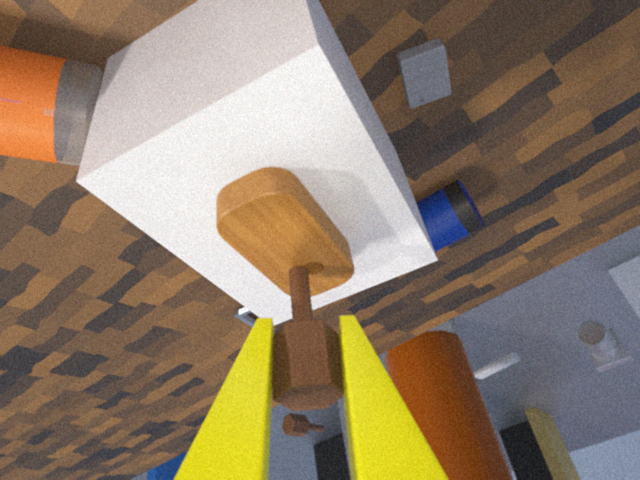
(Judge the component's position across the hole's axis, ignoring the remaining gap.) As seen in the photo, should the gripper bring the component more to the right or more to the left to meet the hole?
It should bring it more to the right.
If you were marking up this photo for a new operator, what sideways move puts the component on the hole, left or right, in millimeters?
Right, 4 mm
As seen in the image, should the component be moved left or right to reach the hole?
Right
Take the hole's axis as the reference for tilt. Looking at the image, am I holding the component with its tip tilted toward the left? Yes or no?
No
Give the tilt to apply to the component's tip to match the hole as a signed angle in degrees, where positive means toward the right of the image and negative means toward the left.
-2.3°
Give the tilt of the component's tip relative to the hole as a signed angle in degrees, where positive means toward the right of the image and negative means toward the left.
+2.3°
